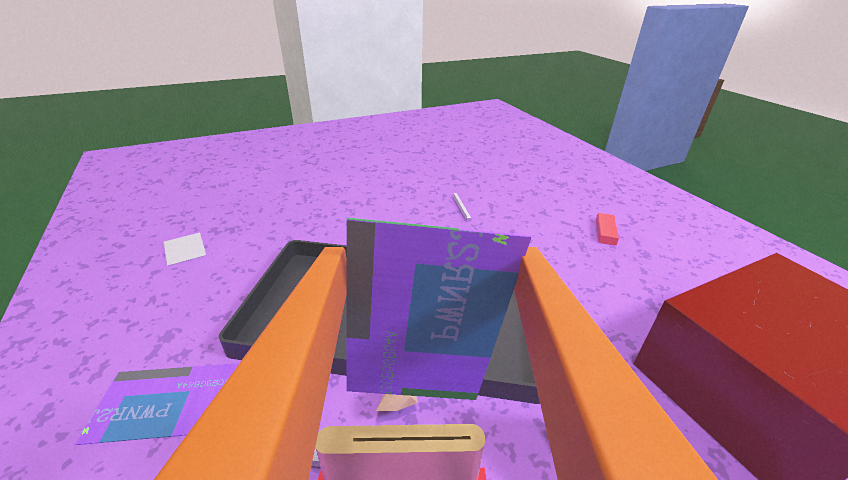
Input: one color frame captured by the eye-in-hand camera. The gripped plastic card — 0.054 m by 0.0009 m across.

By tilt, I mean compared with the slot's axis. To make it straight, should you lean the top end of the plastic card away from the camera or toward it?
away

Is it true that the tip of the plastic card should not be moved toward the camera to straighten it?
No

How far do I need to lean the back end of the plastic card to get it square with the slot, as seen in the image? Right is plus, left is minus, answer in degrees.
-5°

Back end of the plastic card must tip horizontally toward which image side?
Left

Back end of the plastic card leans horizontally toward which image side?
Right

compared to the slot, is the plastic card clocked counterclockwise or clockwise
clockwise

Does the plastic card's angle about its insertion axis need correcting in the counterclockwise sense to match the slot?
Yes.
